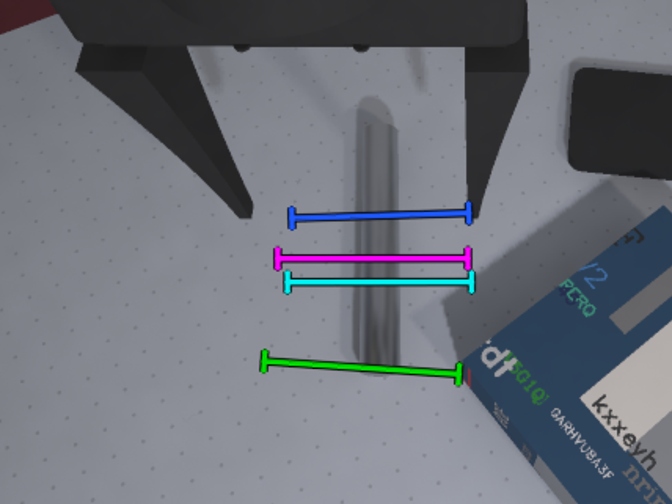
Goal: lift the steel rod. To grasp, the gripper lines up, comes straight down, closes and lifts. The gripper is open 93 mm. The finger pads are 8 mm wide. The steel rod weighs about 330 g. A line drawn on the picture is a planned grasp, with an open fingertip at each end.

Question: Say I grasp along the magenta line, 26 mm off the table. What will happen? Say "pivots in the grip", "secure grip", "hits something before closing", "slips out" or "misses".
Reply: misses
